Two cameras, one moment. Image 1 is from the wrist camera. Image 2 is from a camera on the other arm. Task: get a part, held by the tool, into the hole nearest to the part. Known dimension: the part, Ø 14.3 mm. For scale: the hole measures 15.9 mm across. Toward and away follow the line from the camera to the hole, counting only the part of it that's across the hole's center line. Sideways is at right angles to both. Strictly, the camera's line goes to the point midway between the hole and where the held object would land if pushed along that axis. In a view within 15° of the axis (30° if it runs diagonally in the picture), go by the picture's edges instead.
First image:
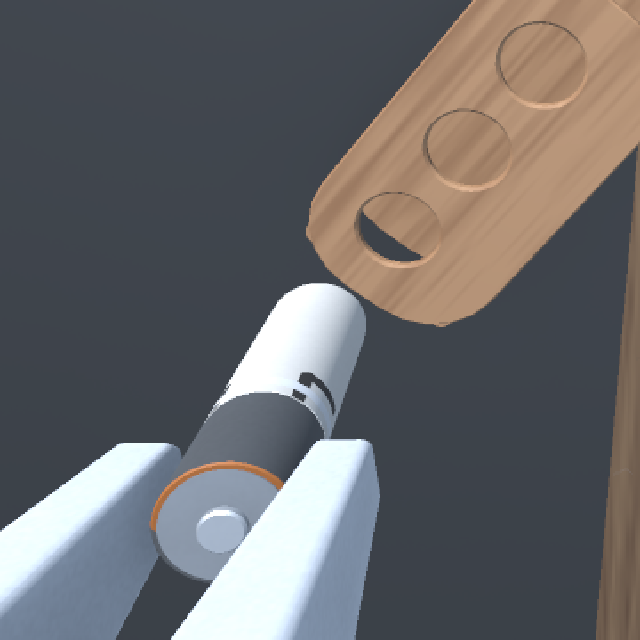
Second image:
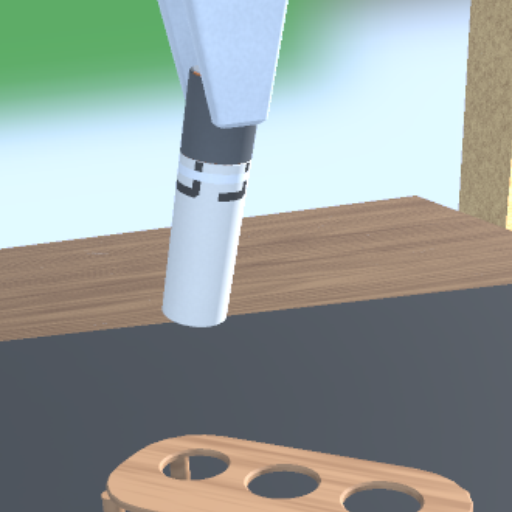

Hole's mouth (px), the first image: (398, 230)
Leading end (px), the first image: (319, 325)
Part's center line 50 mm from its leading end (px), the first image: (224, 525)
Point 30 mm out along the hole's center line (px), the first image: (344, 318)
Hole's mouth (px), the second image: (194, 464)
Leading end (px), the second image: (194, 313)
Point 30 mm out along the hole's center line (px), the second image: (184, 343)
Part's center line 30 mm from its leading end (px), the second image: (212, 177)
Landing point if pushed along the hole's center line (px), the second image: (204, 459)
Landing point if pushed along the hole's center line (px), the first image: (388, 218)

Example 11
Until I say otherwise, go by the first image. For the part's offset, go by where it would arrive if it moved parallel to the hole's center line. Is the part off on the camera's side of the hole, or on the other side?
the camera's side

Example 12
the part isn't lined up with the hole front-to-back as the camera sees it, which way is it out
forward, toward the camera

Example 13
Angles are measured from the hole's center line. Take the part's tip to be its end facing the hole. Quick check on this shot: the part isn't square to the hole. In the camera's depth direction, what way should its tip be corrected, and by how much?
Toward the camera, 14°

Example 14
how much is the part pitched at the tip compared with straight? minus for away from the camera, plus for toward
-14°

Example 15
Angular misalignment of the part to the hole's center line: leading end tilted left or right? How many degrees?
Left, 4°

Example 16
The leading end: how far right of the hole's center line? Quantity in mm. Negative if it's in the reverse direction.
-2.8

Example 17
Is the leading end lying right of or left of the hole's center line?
Left
